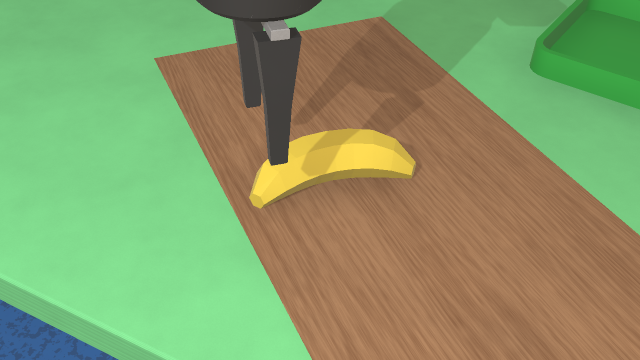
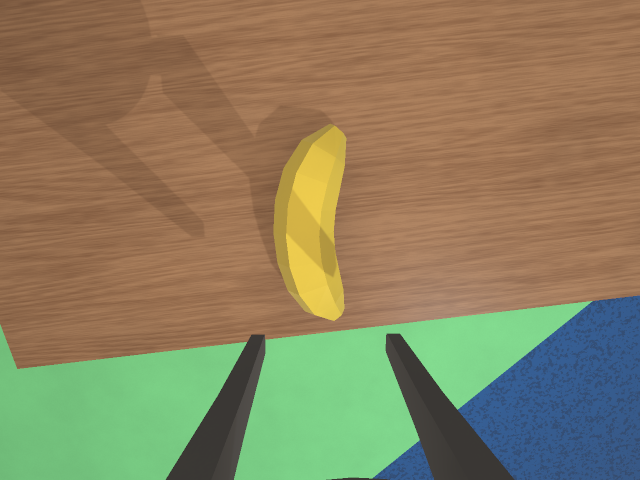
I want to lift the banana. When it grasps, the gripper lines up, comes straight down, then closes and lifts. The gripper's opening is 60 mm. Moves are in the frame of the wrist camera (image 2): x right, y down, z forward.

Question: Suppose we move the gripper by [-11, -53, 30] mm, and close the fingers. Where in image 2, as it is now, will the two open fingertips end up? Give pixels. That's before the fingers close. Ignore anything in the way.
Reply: [257, 235] and [356, 235]

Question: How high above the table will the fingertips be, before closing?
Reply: 13 mm

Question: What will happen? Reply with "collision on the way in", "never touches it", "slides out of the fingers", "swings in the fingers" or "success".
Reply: success

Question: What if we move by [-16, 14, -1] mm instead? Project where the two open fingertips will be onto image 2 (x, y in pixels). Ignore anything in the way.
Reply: [232, 372] and [354, 371]

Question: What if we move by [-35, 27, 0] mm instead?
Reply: [194, 396] and [316, 394]

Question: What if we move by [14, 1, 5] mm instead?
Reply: [294, 341] and [410, 340]

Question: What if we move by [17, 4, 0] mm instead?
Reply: [299, 351] and [419, 350]

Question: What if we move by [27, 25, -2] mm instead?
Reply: [320, 396] and [442, 394]

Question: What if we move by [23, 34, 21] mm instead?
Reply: [313, 390] and [417, 388]

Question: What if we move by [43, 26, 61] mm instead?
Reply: [342, 349] and [426, 348]
